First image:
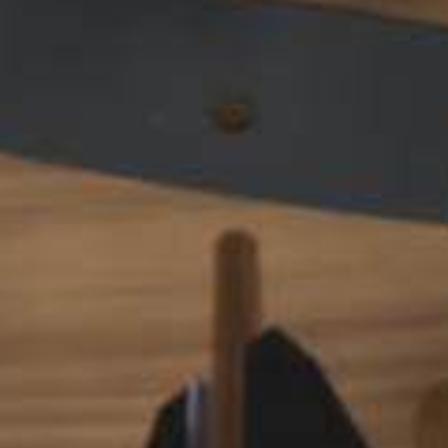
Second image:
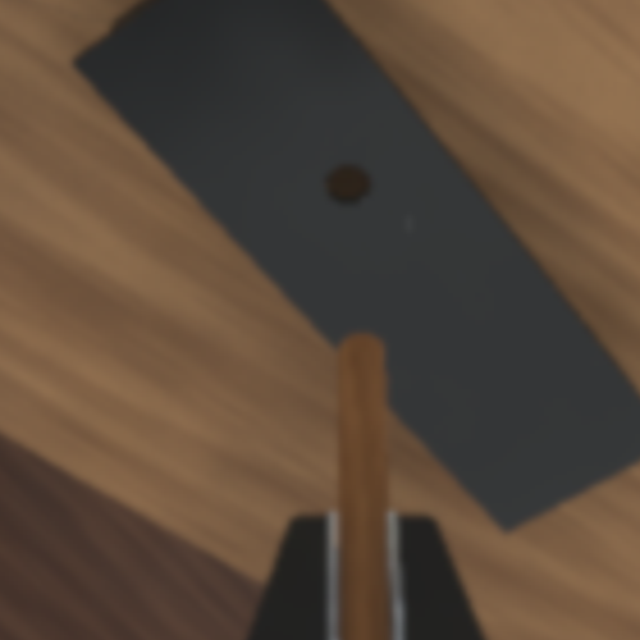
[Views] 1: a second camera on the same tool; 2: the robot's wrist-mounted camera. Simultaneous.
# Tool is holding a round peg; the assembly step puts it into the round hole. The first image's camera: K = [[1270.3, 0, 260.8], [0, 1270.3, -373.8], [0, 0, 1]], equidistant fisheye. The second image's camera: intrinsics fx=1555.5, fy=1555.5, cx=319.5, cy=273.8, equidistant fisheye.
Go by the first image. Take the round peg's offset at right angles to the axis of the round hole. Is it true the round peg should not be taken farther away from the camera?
Yes

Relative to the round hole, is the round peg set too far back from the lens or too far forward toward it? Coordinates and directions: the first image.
Too far back from the lens, 1.0 mm.

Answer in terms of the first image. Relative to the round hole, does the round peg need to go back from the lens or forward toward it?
Forward toward the lens, 1.0 mm.

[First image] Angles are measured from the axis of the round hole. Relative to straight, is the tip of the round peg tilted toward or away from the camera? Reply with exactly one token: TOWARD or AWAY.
AWAY

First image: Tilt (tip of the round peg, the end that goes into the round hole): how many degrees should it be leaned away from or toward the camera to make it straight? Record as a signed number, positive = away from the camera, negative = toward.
-2.4°

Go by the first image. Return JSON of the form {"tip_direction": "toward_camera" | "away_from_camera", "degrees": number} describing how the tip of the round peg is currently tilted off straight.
{"tip_direction": "away_from_camera", "degrees": 2.4}
